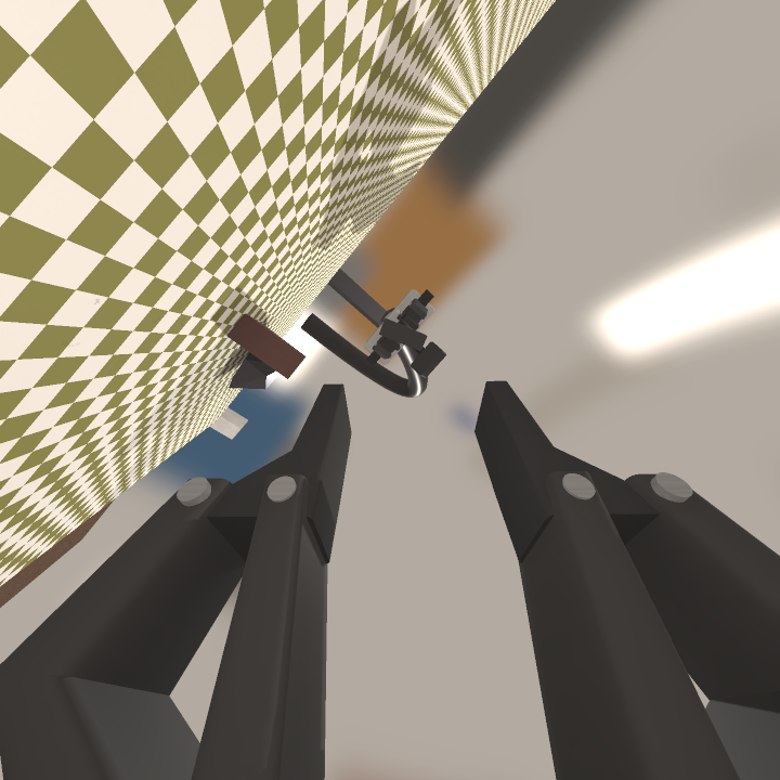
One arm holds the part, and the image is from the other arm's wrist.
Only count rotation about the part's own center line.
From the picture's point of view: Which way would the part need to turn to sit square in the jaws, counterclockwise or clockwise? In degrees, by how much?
Clockwise, 19°
